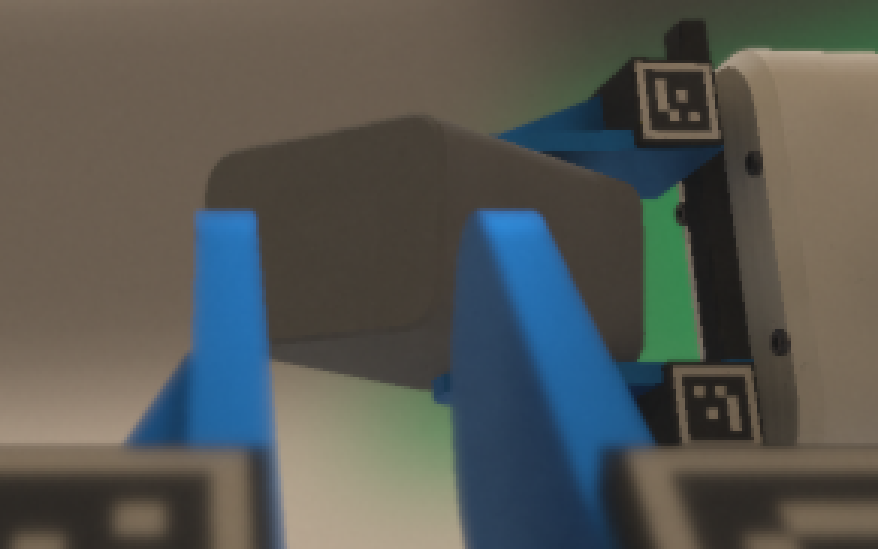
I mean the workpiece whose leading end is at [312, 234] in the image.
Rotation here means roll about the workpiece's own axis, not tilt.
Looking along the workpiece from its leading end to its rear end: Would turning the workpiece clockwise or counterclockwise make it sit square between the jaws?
Counterclockwise
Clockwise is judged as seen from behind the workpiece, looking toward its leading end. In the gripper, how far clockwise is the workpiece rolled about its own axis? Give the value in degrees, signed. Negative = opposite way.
-6
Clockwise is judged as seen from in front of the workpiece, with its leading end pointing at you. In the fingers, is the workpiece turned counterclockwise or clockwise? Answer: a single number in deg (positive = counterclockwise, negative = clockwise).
-6
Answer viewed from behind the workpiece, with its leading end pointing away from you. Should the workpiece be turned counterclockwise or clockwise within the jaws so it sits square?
Clockwise
